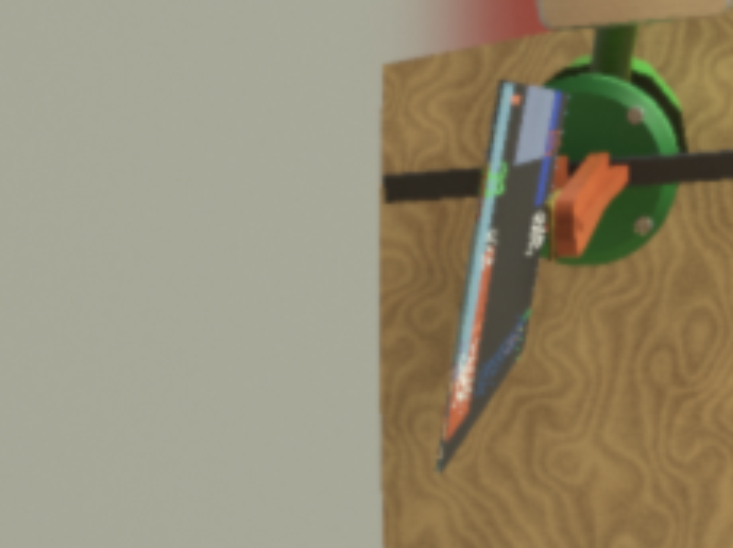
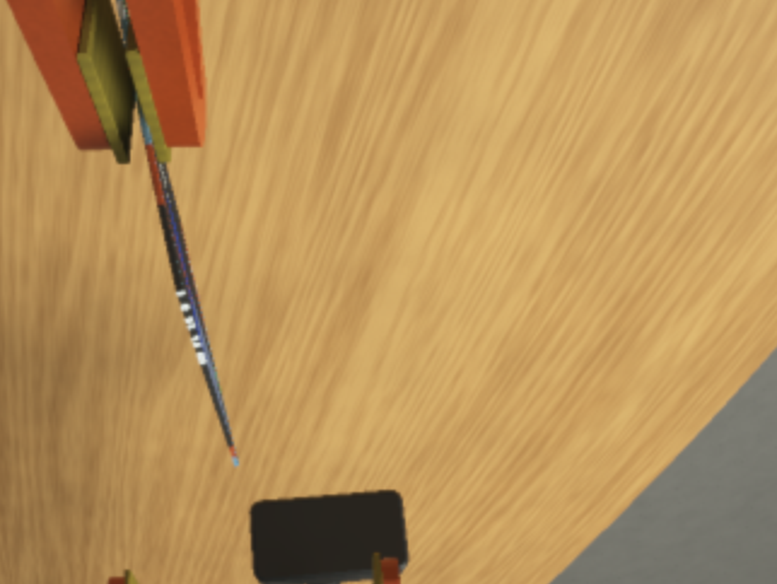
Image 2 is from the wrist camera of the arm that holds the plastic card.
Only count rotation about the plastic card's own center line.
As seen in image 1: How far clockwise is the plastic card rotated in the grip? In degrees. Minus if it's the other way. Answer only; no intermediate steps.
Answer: 14
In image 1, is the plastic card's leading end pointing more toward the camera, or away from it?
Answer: Toward
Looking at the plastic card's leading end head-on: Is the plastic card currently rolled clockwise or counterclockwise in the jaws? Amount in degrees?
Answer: 14° clockwise
